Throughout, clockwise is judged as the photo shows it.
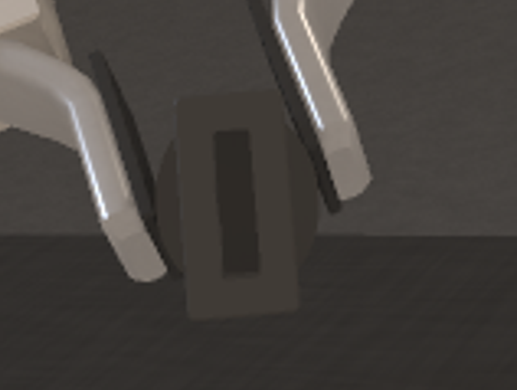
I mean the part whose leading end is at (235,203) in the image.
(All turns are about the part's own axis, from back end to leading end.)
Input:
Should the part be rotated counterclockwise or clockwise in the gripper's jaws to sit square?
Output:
counterclockwise
